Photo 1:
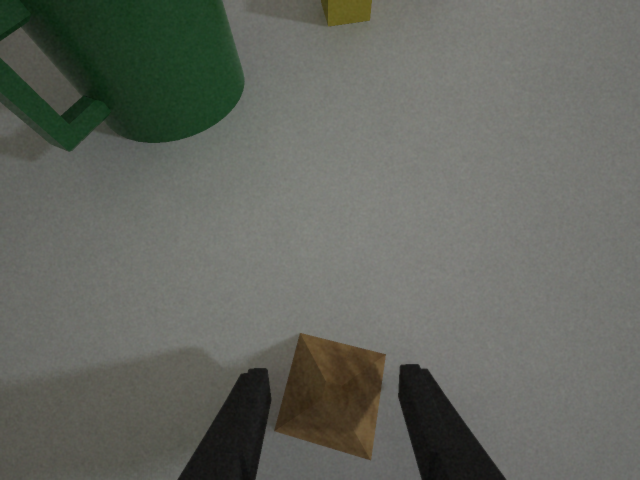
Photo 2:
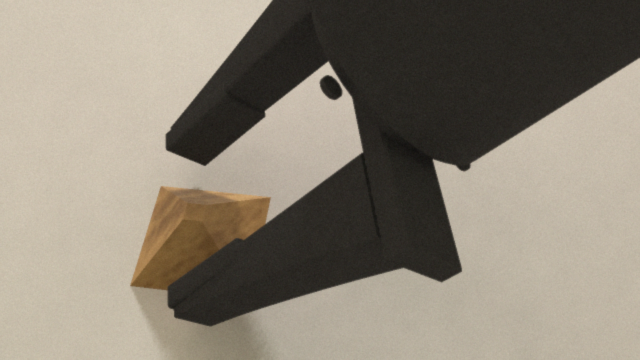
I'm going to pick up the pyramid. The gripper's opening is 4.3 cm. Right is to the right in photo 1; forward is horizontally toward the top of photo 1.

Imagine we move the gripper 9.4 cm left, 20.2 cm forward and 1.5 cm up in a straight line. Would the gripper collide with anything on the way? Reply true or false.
true
